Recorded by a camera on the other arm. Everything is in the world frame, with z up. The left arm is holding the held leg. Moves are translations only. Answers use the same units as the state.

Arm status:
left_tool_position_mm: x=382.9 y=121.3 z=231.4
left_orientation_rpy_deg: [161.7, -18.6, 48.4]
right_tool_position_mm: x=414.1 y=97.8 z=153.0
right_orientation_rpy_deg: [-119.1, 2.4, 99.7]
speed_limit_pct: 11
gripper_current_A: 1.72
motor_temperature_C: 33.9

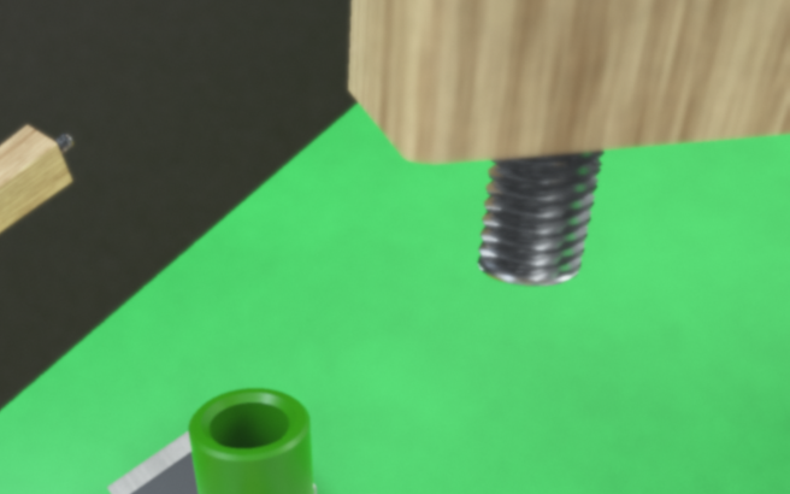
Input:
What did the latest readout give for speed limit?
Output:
11%
